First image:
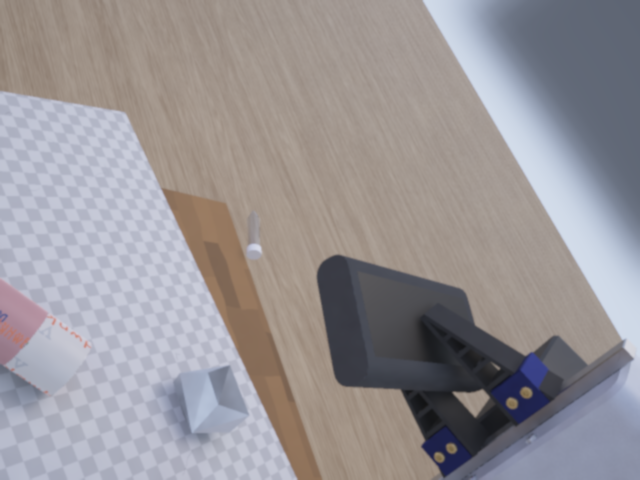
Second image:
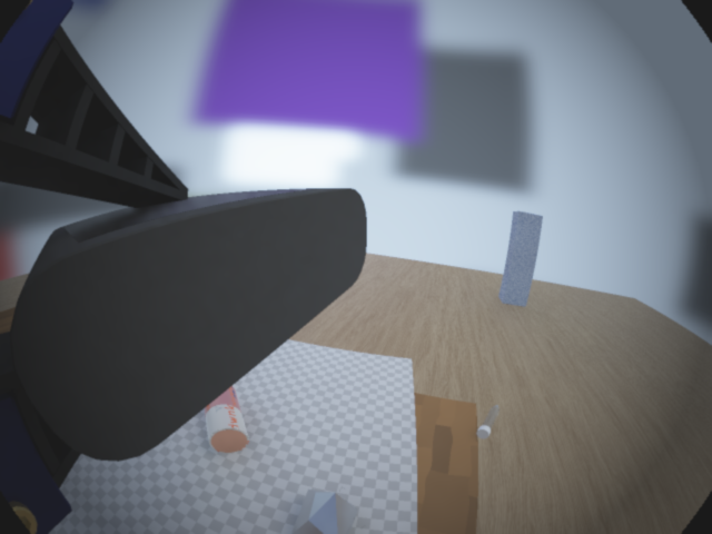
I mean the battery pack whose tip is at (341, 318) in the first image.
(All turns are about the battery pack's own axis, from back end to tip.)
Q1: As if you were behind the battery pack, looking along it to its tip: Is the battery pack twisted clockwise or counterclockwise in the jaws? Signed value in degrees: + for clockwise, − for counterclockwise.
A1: -17

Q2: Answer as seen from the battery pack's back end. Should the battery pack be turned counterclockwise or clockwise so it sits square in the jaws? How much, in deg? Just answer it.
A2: 17 degrees clockwise
